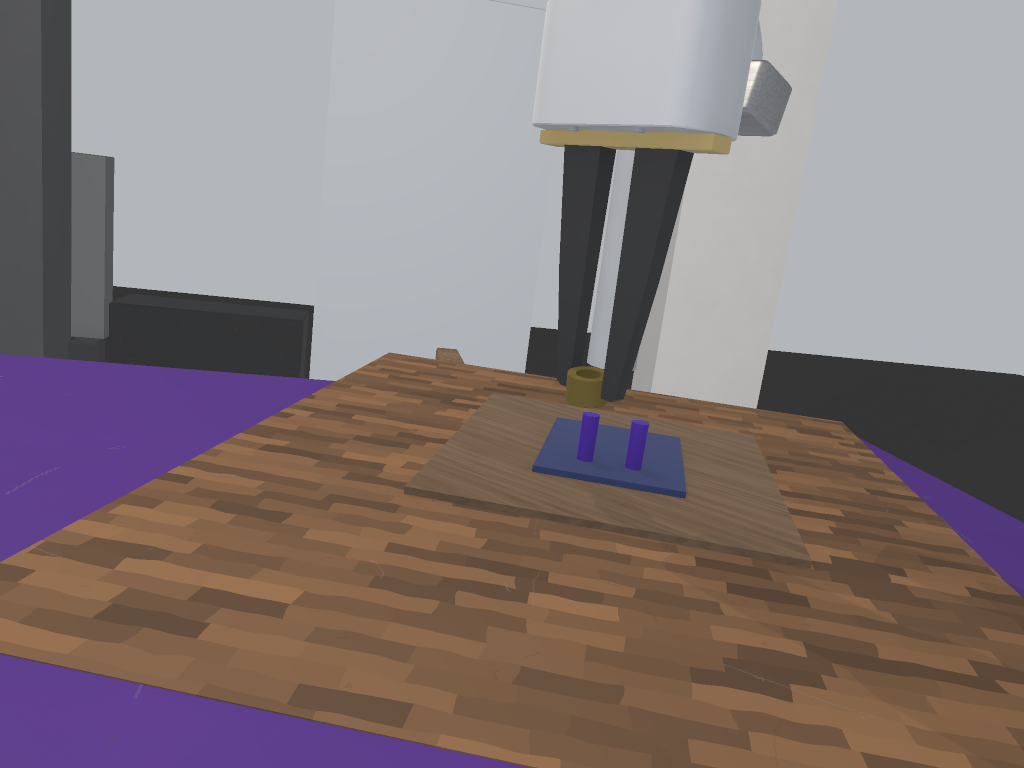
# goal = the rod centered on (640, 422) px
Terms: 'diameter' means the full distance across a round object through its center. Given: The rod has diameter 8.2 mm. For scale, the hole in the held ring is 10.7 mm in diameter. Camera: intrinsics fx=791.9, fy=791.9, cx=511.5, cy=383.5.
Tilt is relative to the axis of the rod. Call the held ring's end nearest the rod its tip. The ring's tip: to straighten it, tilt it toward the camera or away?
Toward, by 10°.
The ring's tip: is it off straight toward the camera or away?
Away, by 10°.
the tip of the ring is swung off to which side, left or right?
right
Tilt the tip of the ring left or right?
Left
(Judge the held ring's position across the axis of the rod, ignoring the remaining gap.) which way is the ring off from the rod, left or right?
left
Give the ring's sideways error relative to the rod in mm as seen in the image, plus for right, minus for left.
-24.9 mm
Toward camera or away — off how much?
30.1 mm toward the camera.
